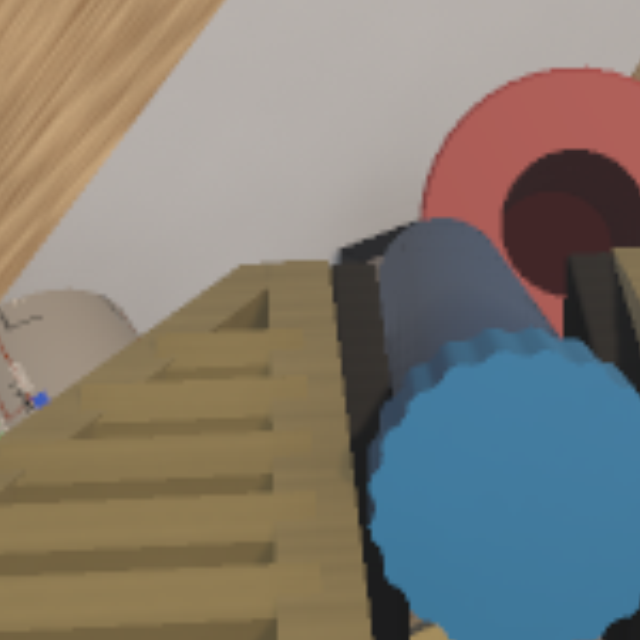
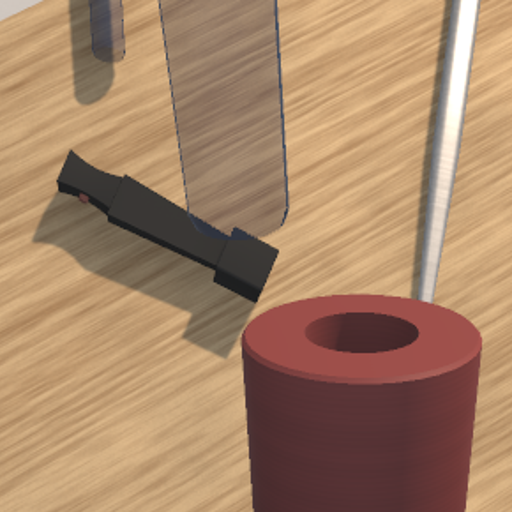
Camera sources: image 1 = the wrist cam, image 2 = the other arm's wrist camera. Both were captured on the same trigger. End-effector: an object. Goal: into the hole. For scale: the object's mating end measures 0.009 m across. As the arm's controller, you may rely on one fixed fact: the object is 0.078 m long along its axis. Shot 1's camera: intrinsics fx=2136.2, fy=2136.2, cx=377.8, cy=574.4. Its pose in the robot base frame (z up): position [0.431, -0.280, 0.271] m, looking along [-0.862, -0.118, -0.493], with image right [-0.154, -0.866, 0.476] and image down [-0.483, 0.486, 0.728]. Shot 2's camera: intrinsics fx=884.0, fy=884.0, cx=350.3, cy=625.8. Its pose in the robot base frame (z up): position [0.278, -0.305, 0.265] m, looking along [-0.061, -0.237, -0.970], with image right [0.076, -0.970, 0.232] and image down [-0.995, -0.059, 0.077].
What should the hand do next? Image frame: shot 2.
Swing the object's tail end 9° away from the camera, pivoting on its tip. Move the object 11.1 mm right. Then push it straight in.
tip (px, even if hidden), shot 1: x=441, y=279
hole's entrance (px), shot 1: x=574, y=223
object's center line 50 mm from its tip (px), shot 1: x=480, y=385
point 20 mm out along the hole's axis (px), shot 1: x=592, y=200
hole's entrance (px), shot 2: x=361, y=331
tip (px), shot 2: x=239, y=220
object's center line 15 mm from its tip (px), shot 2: x=220, y=22
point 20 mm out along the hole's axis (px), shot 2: x=365, y=94
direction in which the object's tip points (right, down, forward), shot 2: [0.01, 0.68, 0.73]
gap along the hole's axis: 10.3 mm
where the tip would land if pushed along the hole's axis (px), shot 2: x=247, y=334
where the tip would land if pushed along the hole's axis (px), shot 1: x=441, y=286
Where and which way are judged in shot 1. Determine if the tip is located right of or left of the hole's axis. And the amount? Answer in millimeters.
left, 10.1 mm
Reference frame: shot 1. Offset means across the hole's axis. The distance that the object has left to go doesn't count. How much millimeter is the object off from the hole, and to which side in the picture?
10.1 mm to the left
